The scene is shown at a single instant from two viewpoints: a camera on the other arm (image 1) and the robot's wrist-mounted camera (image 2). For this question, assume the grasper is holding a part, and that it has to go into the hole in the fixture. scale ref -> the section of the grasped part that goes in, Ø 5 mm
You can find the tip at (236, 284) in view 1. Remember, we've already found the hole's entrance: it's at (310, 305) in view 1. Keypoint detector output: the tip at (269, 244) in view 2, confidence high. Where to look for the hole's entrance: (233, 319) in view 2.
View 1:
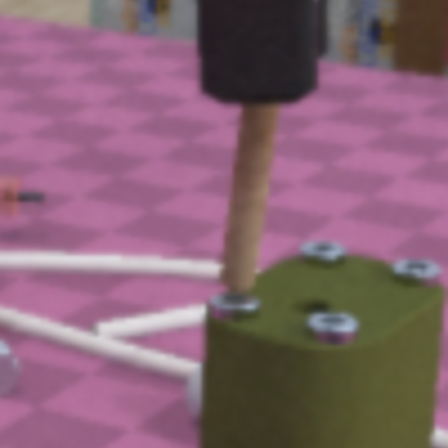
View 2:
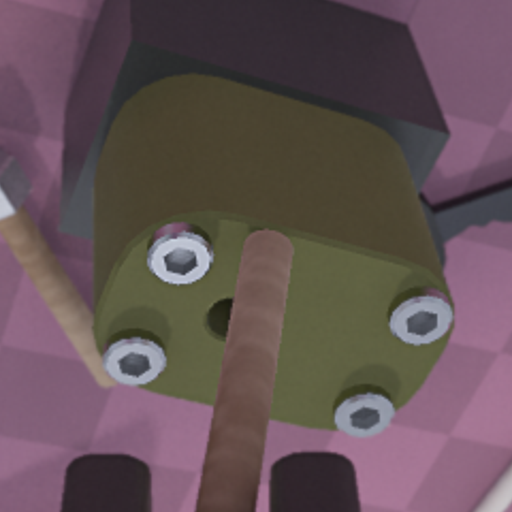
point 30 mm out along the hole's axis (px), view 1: (324, 89)
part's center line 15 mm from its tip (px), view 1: (249, 189)
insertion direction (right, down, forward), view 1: [-0.01, 0.94, 0.35]
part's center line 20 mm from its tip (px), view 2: (244, 394)
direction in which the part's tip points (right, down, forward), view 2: [0.14, -0.67, 0.73]
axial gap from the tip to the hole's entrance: 0.9 mm
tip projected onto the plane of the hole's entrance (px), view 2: (268, 238)
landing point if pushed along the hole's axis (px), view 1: (236, 290)
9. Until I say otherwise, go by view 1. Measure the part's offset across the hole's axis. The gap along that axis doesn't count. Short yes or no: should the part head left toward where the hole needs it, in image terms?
No
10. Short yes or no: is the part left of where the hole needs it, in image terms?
Yes
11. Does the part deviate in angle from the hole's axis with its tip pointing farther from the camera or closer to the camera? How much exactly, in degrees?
12.3° farther
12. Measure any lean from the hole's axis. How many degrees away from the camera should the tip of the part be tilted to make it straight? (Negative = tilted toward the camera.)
-12.3°
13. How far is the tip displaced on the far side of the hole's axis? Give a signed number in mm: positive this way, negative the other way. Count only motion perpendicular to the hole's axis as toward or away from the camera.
4.4
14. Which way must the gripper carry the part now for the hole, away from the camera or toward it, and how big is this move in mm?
Toward the camera, 4.4 mm.
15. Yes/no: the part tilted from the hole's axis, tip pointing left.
yes
